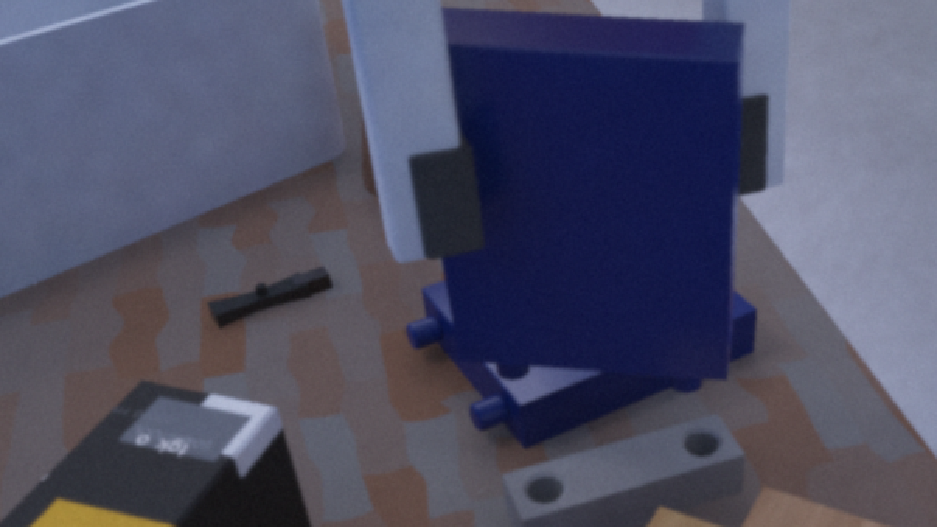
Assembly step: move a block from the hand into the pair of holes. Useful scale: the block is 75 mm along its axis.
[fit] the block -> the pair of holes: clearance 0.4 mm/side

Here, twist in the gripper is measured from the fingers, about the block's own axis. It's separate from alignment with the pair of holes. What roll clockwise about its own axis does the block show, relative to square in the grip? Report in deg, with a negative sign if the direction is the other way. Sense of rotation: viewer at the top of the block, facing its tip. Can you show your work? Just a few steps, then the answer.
Across its tip, its midline runs from x=497, y=370 to x=702, y=385
Square in the fingers, that would run from x=499, y=405 to x=693, y=351
So it's rolled about 30° clockwise
=> 30

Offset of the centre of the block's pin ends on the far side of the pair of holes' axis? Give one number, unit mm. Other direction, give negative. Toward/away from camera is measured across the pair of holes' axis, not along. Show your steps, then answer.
Tip at x=599, y=377, pair of holes at x=625, y=464
Gap along the axis ≈ 19.9 mm
Pushed straight in, it lands at x=602, y=447
Its miss has a component of 17.2 px to the far side
Scale that way ≈ 3.23 px/mm
Offset = 17.2 / 3.23 = 5.3 mm
=> 5.3

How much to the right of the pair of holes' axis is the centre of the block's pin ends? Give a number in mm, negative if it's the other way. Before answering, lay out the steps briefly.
Tip at x=599, y=377, pair of holes at x=625, y=464
Gap along the axis ≈ 19.9 mm
Pushed straight in, it lands at x=602, y=447
Its miss has a component of 22.6 px left
Scale that way ≈ 4.65 px/mm
Offset = 22.6 / 4.65 = 4.9 mm
=> -4.9

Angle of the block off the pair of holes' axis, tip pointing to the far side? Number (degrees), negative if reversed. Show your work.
If it were straight, the block would be seen about 50° from end-on
It's seen about 48° from end-on
Its top leans 50 - 48 = 2° to the near side, so its tip points to the far side
=> 2

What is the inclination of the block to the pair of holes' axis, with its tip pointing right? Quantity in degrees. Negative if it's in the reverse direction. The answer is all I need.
1

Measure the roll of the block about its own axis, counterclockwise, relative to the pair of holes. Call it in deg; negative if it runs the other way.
-30

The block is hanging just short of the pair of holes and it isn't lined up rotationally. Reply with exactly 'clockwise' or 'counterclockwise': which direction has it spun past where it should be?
clockwise

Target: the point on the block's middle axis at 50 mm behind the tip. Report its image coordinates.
x=585, y=165

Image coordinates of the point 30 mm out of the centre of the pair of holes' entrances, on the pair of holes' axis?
x=623, y=355

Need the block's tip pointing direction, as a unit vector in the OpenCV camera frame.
[-0.01, 0.74, 0.67]

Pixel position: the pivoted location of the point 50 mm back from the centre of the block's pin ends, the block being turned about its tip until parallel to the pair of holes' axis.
x=591, y=160

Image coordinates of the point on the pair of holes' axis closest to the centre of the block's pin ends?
x=623, y=393
